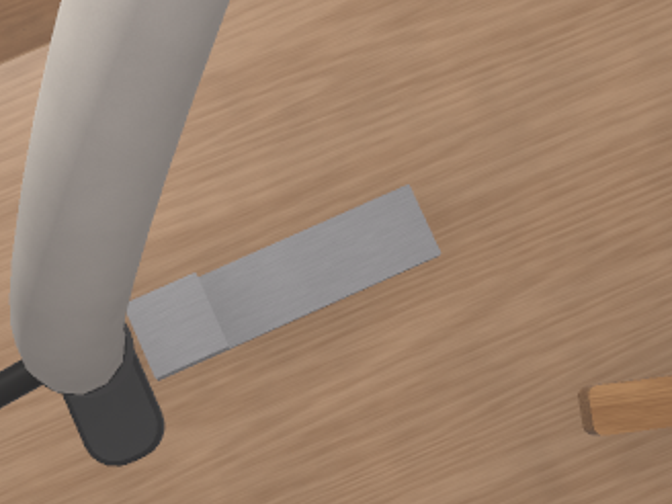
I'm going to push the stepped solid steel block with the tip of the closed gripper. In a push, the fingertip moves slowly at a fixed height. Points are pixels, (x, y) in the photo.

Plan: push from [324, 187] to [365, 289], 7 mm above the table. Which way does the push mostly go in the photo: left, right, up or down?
down

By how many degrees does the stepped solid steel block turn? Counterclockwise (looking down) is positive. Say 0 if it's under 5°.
-30
